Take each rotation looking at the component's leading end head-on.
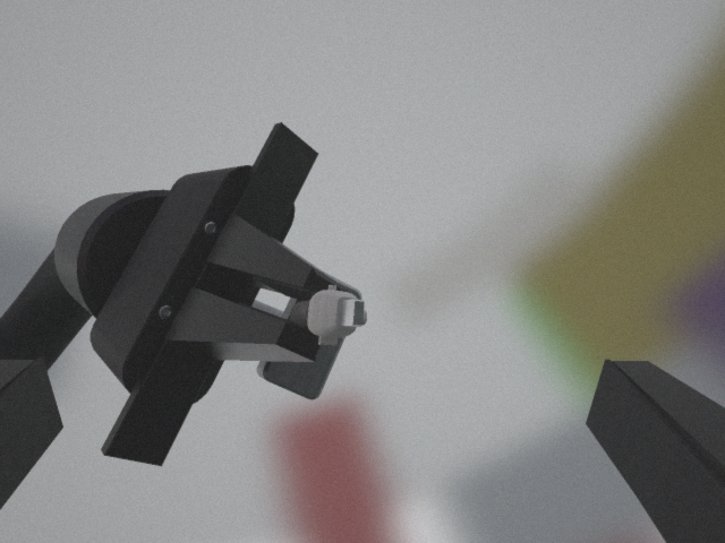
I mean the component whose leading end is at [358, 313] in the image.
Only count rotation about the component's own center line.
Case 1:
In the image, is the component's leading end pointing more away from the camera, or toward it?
toward
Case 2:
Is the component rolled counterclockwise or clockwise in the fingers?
counterclockwise
